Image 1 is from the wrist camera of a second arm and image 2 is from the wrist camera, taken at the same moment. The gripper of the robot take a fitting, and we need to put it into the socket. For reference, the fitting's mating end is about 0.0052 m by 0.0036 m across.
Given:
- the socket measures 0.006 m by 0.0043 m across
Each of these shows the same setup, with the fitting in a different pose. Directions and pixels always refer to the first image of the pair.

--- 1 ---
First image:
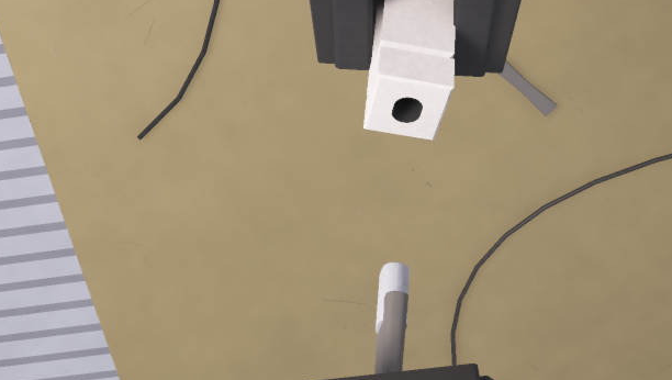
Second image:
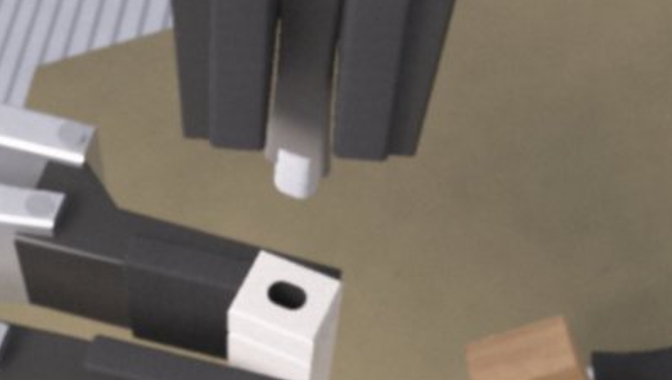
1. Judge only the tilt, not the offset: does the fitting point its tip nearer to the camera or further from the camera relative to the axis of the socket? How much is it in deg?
0°

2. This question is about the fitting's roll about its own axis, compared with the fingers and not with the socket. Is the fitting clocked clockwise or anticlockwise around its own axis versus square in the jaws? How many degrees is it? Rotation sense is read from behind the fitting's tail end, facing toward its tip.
20° clockwise
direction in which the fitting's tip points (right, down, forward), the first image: [0.06, -0.78, 0.63]

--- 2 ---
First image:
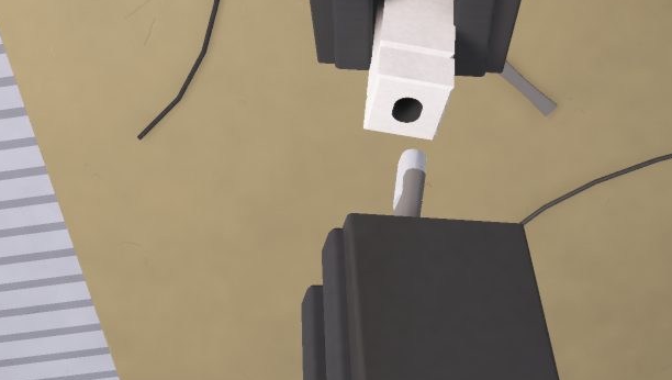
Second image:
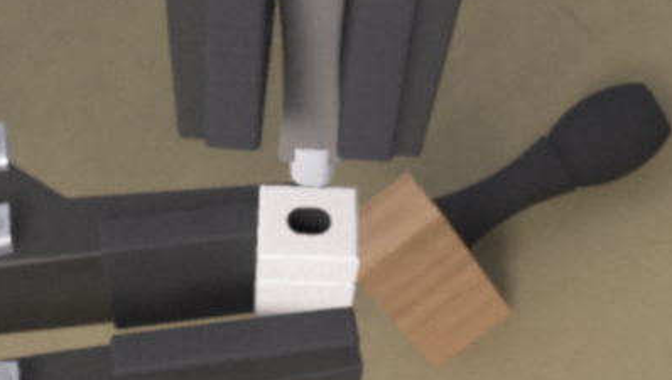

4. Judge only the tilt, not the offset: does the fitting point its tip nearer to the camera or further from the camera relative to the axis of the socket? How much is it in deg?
4° further

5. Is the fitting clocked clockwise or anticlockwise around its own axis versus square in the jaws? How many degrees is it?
0°

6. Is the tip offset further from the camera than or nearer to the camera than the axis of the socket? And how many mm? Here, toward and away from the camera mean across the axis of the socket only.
0 mm
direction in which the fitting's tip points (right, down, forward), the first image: [0.10, -0.73, 0.68]

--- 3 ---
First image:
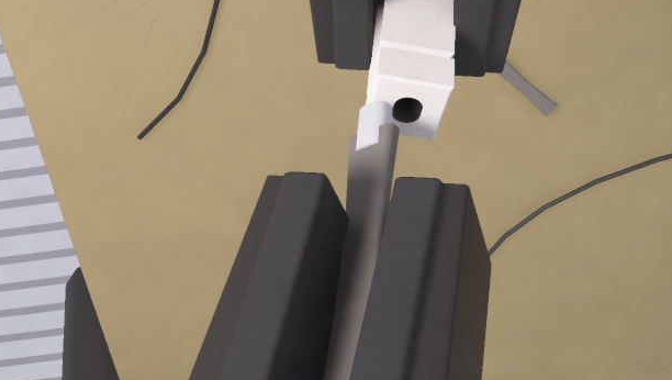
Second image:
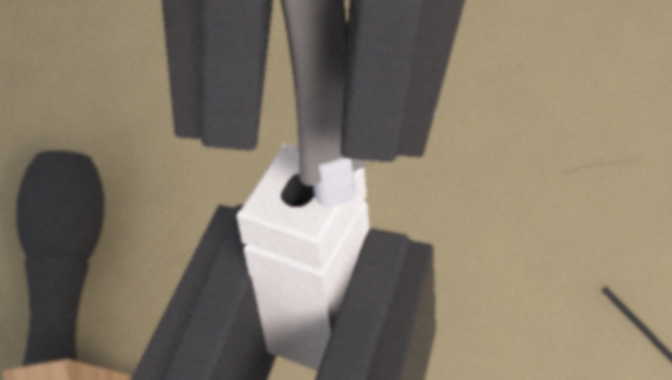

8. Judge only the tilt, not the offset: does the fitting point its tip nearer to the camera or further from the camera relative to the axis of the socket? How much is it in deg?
0°

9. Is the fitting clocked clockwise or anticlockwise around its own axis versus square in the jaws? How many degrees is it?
22° anticlockwise

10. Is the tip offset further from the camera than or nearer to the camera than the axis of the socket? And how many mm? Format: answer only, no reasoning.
0 mm
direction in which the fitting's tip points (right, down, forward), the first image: [0.06, -0.78, 0.63]

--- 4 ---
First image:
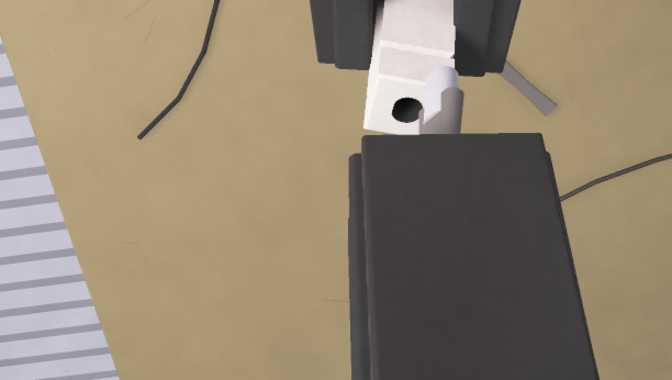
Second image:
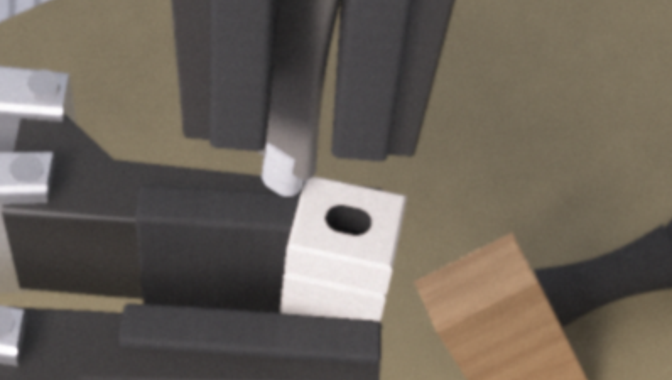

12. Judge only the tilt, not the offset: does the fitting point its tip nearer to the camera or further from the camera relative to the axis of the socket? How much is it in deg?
2° nearer

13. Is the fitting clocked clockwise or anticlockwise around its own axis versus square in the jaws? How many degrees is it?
31° clockwise

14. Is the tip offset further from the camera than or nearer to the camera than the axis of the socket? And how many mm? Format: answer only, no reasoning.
8 mm nearer
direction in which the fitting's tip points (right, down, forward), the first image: [0.07, -0.79, 0.60]
